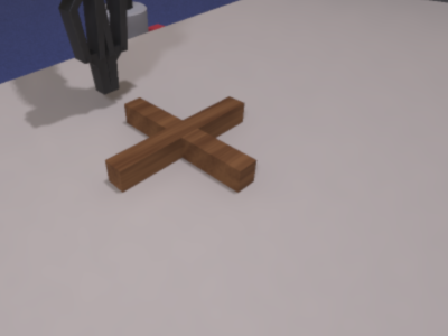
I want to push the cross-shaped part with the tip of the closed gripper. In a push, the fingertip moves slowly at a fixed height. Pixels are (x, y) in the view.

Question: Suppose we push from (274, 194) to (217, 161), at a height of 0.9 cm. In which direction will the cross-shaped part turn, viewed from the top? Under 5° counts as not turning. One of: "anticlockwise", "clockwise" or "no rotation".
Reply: no rotation
